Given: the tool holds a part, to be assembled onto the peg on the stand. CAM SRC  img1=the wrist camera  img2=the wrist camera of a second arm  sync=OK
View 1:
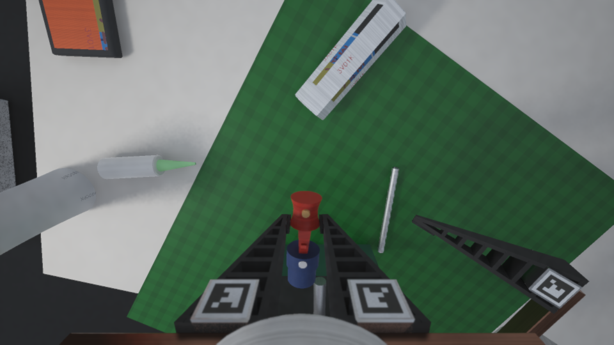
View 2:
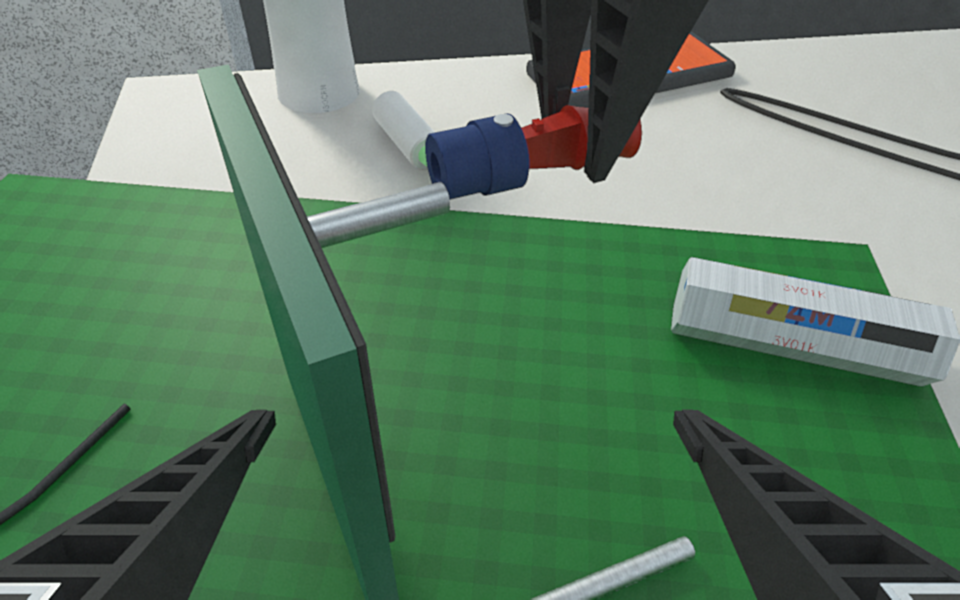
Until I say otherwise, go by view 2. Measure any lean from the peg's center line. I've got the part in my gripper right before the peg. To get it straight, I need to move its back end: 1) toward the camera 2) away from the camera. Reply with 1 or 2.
2
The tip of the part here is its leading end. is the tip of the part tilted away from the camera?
yes
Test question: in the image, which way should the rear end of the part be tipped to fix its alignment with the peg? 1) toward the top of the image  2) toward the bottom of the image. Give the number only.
1
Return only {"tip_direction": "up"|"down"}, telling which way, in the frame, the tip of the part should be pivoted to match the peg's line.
{"tip_direction": "down"}
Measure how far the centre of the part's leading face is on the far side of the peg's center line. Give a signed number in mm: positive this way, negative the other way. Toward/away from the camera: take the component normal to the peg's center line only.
9.3
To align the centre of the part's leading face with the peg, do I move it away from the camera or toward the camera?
Toward
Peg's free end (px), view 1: [320, 281]
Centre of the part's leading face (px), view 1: [301, 278]
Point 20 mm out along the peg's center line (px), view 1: [320, 255]
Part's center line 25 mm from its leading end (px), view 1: [303, 246]
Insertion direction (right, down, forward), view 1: [0.00, 0.95, 0.32]
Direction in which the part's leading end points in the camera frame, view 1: [-0.06, 0.95, 0.32]
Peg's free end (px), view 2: [443, 197]
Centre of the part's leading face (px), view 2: [435, 167]
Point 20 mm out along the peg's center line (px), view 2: [512, 179]
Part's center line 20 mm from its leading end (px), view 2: [503, 153]
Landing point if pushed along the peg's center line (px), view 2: [425, 170]
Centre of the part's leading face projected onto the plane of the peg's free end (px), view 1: [301, 281]
